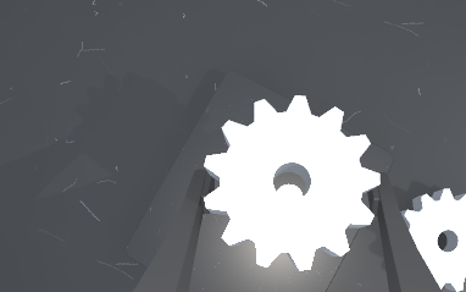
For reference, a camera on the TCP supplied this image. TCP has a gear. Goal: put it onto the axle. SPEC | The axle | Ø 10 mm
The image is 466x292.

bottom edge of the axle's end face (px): (289, 211)
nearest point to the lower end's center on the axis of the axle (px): (291, 189)
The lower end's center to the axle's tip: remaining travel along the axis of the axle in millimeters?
Can't tell exactly from nearly end-on: roughly 23 to 44 mm. A side view would help.
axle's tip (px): (289, 197)
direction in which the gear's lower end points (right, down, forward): [-0.05, 0.28, 0.96]
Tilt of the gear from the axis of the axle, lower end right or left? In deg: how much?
left, 1.8°
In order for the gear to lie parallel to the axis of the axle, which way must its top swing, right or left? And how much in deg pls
left, 1.8°
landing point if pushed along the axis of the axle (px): (287, 197)
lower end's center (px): (289, 188)
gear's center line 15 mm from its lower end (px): (291, 182)
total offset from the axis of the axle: 1 mm
